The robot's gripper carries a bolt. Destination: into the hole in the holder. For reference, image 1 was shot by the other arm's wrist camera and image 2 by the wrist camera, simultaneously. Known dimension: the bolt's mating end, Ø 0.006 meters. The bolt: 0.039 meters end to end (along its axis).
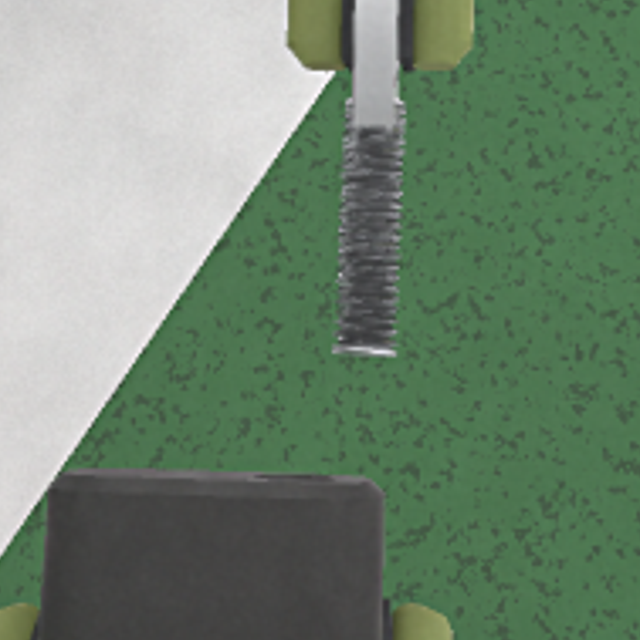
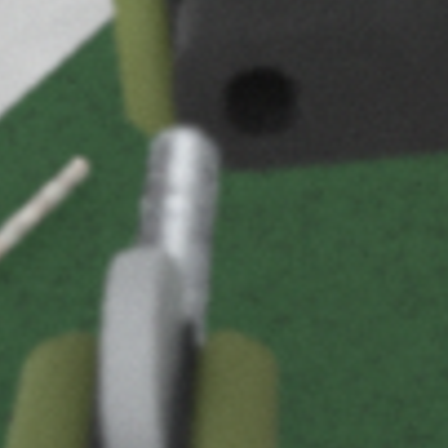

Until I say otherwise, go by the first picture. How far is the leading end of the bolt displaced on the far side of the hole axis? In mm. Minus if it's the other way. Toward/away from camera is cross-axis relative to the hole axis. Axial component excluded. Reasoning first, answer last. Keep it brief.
The first picture: tip at [364, 354], hole at [293, 477]
The second picture: tip at [184, 158], hole at [261, 103]
Let g be the gap along the axis, d the offset away from the first picture's camera, and s the offset to the right in the first picture
s ≈ 6.0 mm
In the first picture it looks 10.7 mm out along the axis: 1.0 g + 0.06 d = 10.7
In the second picture it looks 4.6 mm out along the axis: 0.47 g + 0.86 d + 0.19 s = 4.6
Solving: g = 10.8 mm, d = -1.9 mm
So: -1.9
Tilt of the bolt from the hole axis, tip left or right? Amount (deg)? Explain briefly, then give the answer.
Tip at [364, 354]
30 mm back along its center line: [378, 32]
If it were straight, that would be at [372, 28]
The difference has a component of 6.7 px right
At about 10.72 px/mm, that's 6.7 / 10.72 = 0.6 mm
Its rear end leans asin(0.6 / 30) = 1° that way, so its tip points left
So: left, 1°
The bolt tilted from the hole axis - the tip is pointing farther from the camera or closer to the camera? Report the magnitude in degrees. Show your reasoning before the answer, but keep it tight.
If it were straight, the bolt would be seen about 91° from end-on
It's seen about 94° from end-on
Its rear end leans 94 - 91 = 3° farther from the camera, so its tip points closer to the camera
So: closer, 3°
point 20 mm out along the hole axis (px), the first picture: [300, 251]
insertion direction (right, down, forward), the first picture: [-0.03, 0.98, -0.20]
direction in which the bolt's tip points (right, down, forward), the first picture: [-0.05, 0.97, -0.25]
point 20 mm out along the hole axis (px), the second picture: [257, 228]
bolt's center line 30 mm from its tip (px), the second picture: [153, 406]
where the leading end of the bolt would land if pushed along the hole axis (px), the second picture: [191, 94]
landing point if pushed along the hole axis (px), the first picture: [361, 480]
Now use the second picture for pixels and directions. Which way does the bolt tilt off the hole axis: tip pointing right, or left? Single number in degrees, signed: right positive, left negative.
+1
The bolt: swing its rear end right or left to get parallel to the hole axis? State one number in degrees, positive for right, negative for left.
+1
